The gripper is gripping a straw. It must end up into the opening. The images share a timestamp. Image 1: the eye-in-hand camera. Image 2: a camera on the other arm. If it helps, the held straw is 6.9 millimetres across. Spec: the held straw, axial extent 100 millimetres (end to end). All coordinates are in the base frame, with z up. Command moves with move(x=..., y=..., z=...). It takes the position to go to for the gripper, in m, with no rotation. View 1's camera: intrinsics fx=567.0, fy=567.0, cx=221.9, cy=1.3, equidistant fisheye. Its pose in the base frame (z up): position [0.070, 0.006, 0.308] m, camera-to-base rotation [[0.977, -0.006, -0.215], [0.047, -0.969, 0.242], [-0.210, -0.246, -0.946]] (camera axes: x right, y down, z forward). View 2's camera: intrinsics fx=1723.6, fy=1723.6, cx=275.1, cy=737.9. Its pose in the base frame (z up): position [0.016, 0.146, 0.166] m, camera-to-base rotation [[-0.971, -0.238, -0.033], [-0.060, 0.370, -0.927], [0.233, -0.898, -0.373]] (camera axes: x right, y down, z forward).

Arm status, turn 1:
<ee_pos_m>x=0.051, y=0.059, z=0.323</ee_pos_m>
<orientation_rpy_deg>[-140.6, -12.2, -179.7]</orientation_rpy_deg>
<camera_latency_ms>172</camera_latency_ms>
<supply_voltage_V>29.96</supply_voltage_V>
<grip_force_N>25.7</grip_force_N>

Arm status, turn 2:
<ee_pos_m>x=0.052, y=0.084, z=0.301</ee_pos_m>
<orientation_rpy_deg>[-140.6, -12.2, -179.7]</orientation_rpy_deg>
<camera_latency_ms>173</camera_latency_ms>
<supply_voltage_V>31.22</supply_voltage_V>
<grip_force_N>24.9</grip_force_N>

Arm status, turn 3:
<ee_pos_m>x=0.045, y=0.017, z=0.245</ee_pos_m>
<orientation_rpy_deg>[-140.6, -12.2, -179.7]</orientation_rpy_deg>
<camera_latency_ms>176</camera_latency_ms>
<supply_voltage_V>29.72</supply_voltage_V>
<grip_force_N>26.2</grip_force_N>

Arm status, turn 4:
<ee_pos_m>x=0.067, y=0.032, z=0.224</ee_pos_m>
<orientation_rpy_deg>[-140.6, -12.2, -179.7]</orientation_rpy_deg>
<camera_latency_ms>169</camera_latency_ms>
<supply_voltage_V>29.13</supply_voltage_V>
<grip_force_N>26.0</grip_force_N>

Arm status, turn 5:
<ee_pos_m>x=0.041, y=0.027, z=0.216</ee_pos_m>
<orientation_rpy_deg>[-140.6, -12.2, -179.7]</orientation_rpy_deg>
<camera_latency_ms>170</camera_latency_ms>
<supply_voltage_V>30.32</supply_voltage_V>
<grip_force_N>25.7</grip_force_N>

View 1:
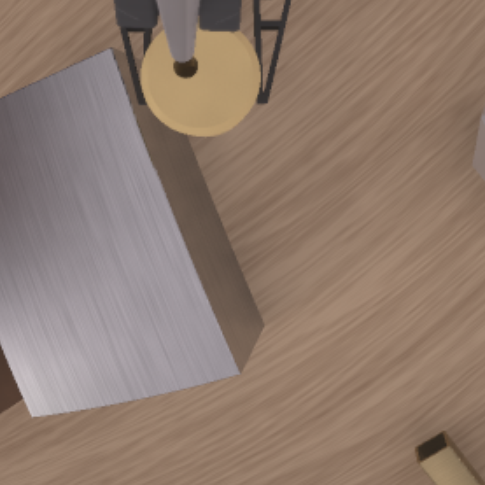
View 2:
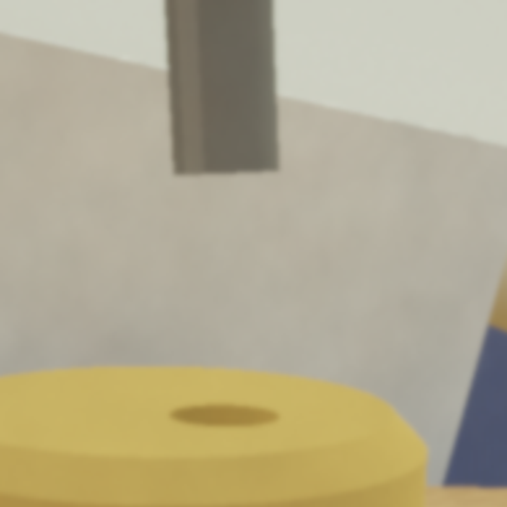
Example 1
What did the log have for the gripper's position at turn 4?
x=0.067, y=0.032, z=0.224

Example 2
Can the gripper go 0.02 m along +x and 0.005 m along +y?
move(x=0.061, y=0.032, z=0.216)
